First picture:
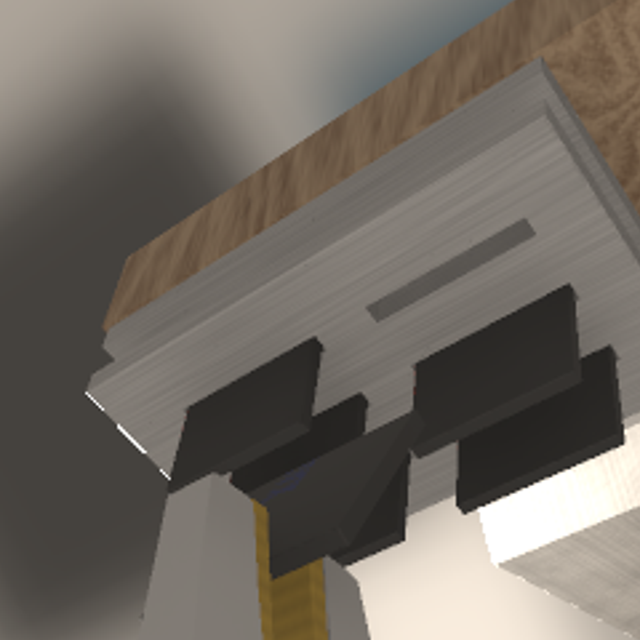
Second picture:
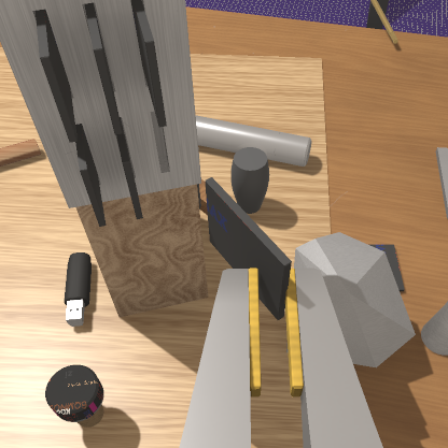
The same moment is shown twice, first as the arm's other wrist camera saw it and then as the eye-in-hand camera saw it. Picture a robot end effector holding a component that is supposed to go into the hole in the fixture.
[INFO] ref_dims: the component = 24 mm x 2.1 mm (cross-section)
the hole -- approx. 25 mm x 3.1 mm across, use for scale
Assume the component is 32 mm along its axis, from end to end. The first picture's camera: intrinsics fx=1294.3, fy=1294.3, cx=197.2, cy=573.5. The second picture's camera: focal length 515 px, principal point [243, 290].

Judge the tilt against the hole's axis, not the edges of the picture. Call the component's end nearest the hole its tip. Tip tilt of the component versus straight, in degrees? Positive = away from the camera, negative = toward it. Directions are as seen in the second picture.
-3°
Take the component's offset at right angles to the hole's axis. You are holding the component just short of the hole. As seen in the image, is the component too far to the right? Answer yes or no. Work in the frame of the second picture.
Yes
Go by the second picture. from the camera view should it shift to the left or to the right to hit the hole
to the left
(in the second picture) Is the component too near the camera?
Yes
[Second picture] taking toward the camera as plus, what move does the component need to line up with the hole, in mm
-9.1 mm
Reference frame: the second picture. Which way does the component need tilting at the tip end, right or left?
Right
